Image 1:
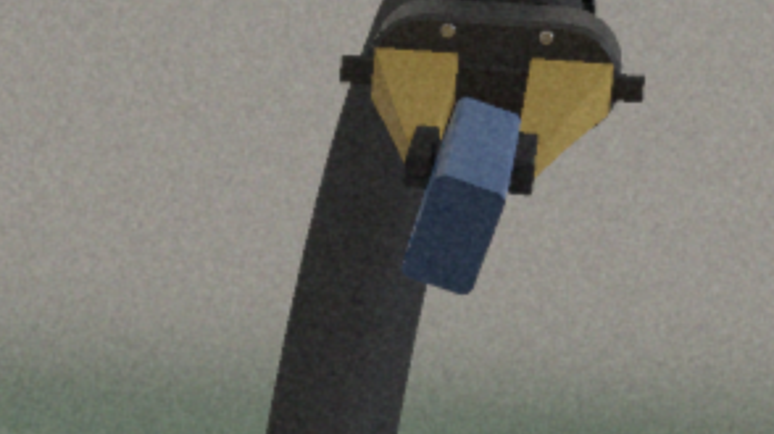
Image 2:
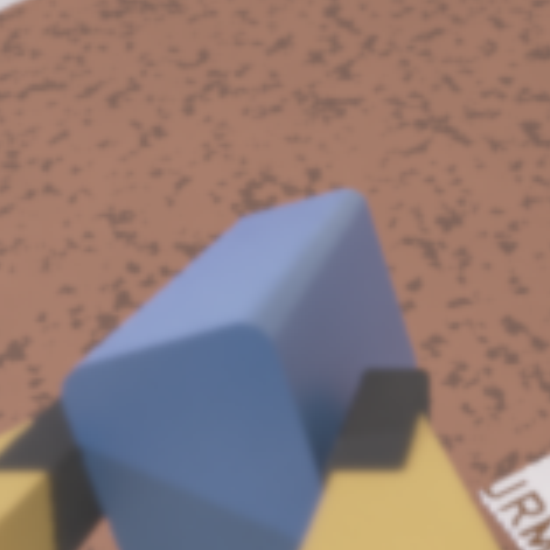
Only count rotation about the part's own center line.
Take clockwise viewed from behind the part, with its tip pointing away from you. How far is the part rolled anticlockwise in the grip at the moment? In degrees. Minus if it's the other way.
16
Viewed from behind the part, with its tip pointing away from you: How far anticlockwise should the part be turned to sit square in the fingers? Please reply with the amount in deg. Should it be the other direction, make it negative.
-16
